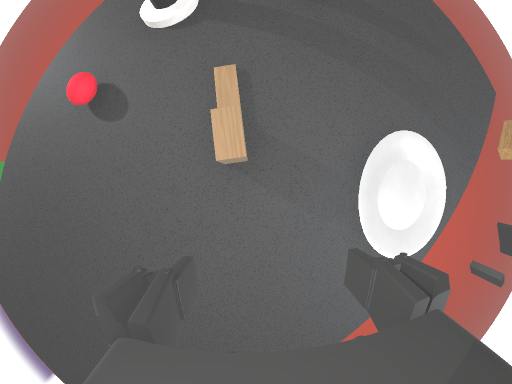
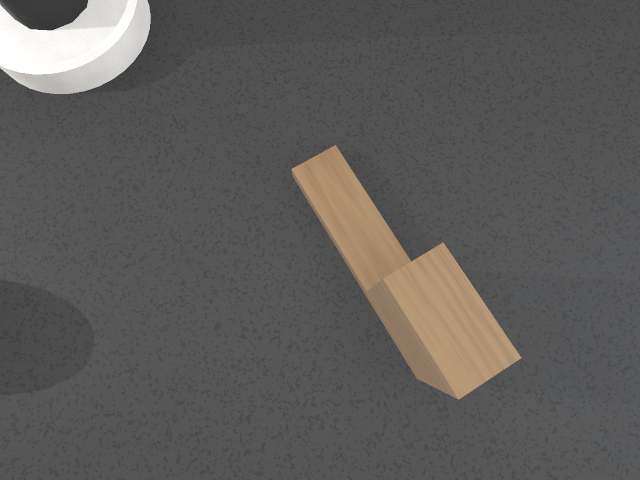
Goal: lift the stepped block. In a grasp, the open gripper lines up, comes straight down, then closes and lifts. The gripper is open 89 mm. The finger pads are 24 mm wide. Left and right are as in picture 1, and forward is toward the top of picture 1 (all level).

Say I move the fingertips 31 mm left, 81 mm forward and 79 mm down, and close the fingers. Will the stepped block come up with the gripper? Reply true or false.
true
